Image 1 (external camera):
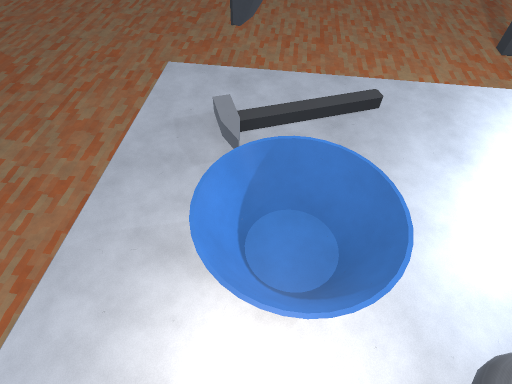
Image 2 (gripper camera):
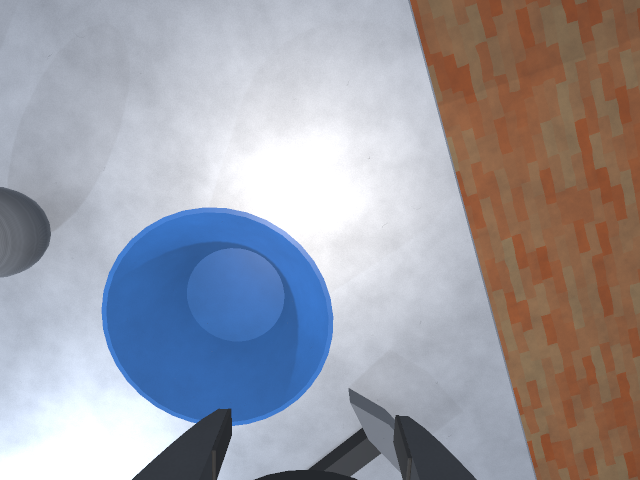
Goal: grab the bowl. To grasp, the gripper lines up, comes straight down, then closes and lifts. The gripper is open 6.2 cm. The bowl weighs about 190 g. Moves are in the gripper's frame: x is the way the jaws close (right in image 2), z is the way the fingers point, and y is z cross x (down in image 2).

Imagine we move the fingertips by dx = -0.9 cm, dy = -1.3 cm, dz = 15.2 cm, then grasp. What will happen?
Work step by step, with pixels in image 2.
Open fingertips: (266, 277) and (348, 280)
Their height above the table: 4.7 cm
Way in: clear.
The fingers overlap it by 1.8 cm from their tips.
Width at the pads: 2.0 cm
Once gripped, the pads press on it about 30° from head-on.
Weight: about 190 g
Center of mass: (229, 305), 7.7 cm horizontally from the middle of where it's gripped
That's more twist than the pads can resist.
Answer: It swings in the fingers, since they grip too far from its center of mass.
